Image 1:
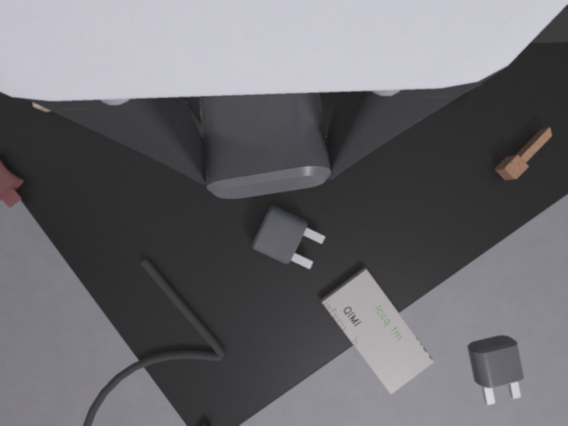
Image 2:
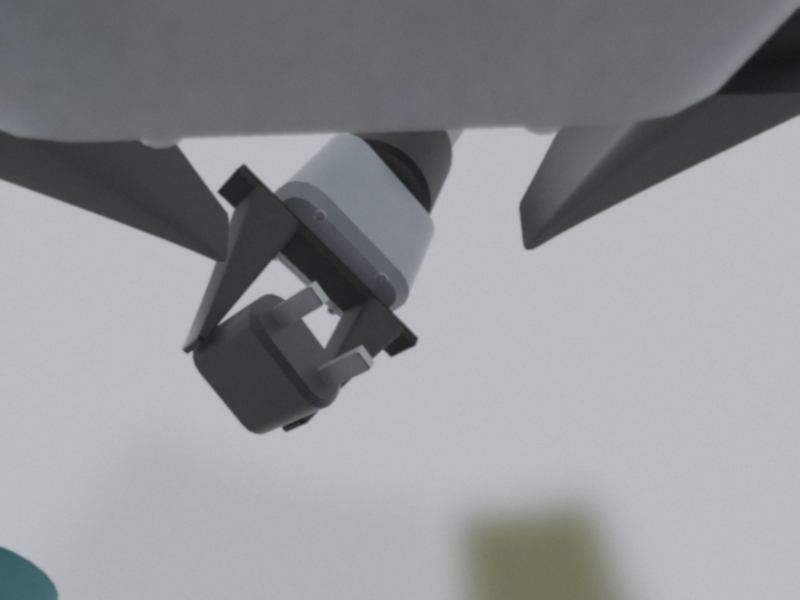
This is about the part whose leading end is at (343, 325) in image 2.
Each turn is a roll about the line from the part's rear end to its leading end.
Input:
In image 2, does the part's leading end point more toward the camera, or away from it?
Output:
Toward
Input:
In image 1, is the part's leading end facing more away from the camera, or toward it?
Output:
Away
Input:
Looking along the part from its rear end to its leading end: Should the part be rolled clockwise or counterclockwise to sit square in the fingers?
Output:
Clockwise
